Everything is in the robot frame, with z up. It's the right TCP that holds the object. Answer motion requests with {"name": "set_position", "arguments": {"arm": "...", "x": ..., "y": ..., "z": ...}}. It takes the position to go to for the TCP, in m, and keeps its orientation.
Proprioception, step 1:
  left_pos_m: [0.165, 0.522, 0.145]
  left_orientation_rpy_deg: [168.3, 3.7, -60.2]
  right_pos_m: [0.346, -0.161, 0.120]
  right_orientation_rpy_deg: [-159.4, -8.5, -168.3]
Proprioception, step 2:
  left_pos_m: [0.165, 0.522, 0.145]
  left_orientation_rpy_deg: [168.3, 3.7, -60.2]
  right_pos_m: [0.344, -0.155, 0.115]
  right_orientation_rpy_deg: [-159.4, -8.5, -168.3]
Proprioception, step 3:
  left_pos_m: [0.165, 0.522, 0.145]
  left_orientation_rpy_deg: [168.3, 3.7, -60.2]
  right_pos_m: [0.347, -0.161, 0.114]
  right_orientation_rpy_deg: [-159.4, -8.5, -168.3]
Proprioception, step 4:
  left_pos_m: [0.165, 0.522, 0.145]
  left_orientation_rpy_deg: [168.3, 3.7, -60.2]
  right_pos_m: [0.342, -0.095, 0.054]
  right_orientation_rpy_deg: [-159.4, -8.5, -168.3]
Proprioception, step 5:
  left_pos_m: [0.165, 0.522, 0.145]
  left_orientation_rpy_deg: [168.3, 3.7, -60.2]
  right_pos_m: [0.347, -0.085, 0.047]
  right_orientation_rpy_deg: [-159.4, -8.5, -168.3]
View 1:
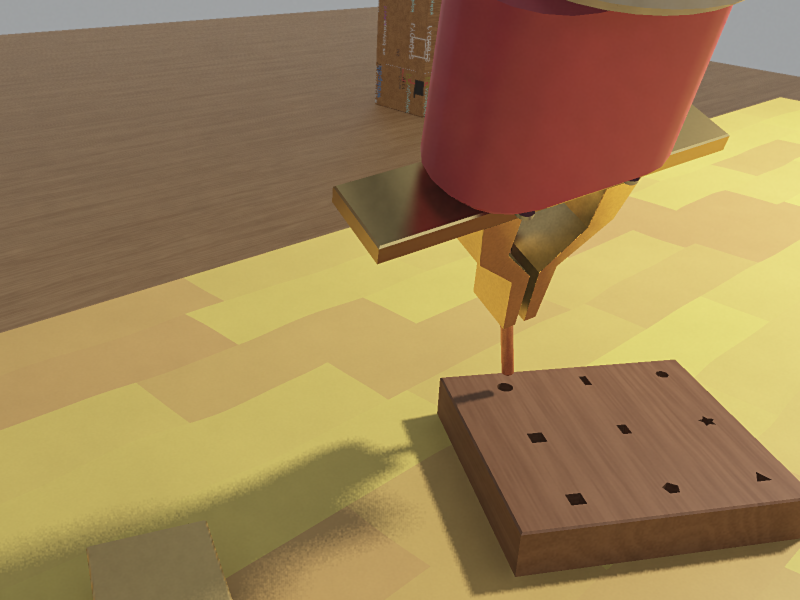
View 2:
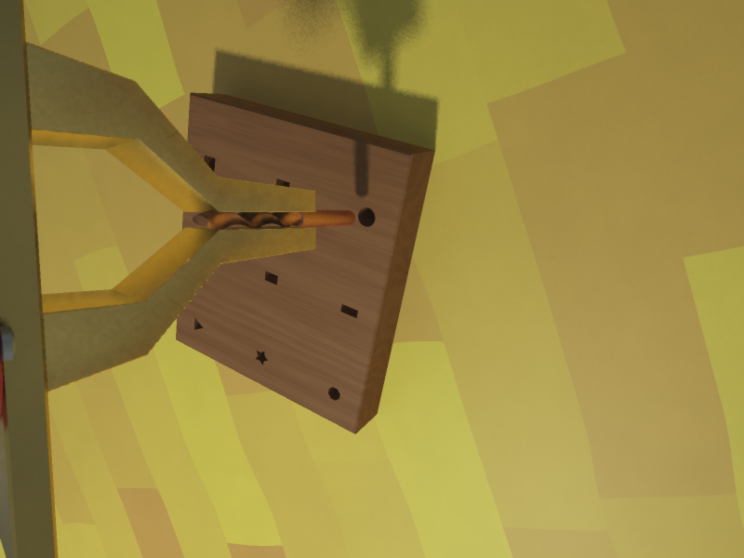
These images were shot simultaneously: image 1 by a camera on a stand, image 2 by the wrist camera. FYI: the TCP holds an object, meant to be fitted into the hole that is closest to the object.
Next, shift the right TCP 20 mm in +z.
{"name": "set_position", "arguments": {"arm": "right", "x": 0.347, "y": -0.085, "z": 0.067}}
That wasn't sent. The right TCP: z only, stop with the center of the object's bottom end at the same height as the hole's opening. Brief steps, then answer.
Now at [0.347, -0.085, 0.047]
Move by [0.000, 0.000, -0.007]
x: 0.347 + 0.000 = 0.347
y: -0.085 + 0.000 = -0.085
z: 0.047 - 0.007 = 0.040
Answer: {"name": "set_position", "arguments": {"arm": "right", "x": 0.347, "y": -0.085, "z": 0.040}}
